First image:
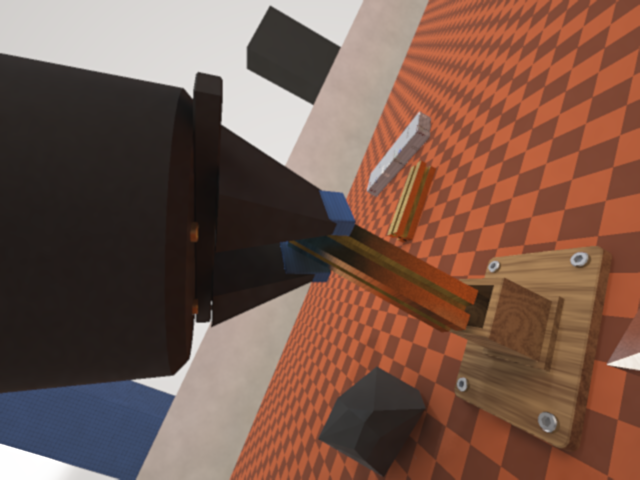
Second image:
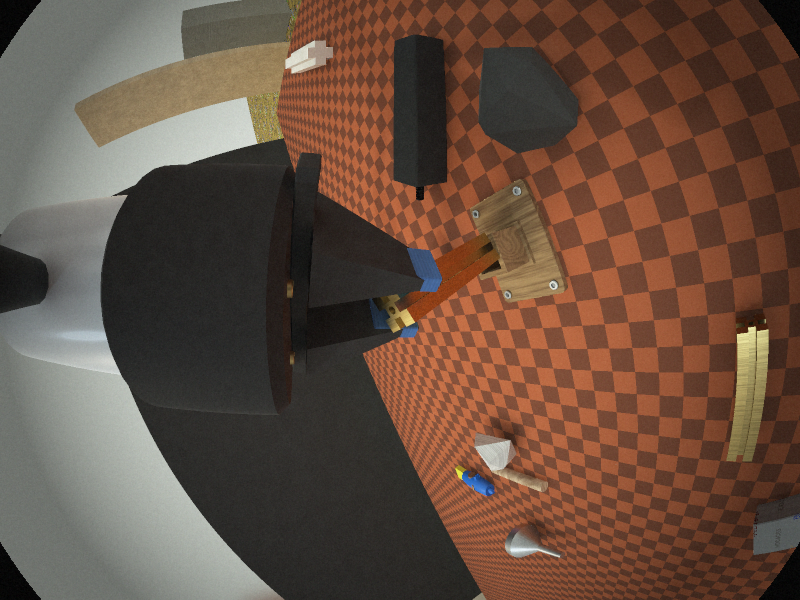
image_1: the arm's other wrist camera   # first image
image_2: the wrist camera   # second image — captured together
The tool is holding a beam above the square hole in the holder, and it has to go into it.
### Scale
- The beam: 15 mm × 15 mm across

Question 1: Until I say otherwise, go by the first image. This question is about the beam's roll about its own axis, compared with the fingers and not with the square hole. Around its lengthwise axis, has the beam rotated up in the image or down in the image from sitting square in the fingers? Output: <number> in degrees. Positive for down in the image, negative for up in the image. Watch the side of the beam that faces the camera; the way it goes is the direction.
27
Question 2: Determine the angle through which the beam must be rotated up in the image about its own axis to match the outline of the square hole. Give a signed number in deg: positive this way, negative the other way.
-7
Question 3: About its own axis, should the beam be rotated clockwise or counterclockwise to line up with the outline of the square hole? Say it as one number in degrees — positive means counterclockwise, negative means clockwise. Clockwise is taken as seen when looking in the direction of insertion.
-7
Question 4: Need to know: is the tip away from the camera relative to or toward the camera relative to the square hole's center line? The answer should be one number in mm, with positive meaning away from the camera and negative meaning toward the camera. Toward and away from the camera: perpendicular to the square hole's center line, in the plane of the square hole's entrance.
0.8
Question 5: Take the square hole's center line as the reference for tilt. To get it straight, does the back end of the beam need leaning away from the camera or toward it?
Toward the camera
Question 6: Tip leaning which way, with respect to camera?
Toward the camera.
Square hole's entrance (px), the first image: [471, 305]
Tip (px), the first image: [459, 312]
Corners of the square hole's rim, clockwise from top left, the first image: [461, 285], [494, 285], [482, 328], [450, 323]
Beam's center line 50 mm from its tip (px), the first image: [337, 245]
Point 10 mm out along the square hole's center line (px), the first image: [448, 294]
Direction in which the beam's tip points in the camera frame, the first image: [0.87, 0.48, -0.07]
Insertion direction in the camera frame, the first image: [0.90, 0.42, 0.15]
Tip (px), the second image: [482, 251]
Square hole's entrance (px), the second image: [486, 258]
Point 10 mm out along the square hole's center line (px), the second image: [473, 263]
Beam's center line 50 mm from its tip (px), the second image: [422, 290]
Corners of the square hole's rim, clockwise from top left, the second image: [471, 248], [490, 240], [501, 268], [481, 274]
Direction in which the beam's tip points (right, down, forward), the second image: [0.67, -0.43, 0.61]
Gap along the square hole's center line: 2.6 mm
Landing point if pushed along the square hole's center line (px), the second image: [485, 250]
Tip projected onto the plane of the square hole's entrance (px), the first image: [464, 315]
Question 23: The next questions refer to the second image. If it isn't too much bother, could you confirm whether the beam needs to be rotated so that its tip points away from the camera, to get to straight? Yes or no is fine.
No
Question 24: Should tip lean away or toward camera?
toward
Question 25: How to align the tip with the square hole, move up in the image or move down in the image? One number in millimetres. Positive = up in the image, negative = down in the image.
-4.0
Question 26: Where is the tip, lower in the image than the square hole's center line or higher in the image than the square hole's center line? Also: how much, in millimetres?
Higher, 4.0 mm
